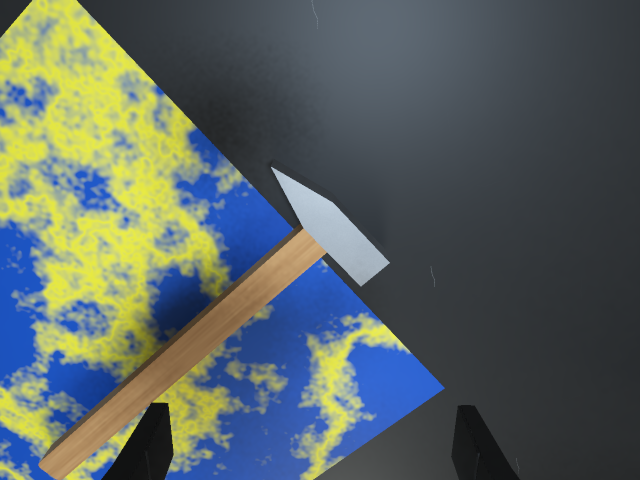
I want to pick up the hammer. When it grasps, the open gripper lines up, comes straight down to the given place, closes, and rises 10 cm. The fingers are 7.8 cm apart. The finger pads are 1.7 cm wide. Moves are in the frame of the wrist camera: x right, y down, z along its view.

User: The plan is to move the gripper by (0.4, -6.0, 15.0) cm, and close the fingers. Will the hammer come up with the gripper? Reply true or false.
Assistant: true

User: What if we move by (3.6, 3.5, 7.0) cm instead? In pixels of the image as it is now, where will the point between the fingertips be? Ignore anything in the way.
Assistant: (402, 450)

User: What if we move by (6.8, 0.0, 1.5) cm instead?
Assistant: (536, 411)

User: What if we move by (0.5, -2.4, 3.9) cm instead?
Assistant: (330, 319)

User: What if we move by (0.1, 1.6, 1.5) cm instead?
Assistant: (317, 465)
